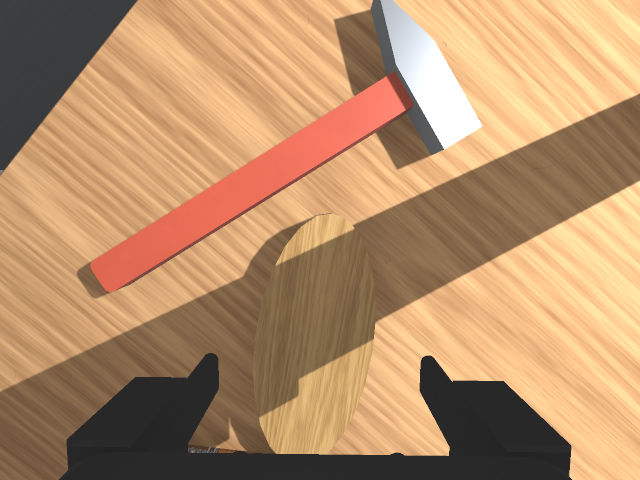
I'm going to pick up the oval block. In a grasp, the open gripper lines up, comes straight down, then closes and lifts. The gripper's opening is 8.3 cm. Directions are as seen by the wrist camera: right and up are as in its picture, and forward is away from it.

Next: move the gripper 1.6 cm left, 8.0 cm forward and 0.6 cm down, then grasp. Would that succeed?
No.

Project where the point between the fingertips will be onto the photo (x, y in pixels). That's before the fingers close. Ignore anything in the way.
[293, 336]

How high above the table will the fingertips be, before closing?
0.4 cm
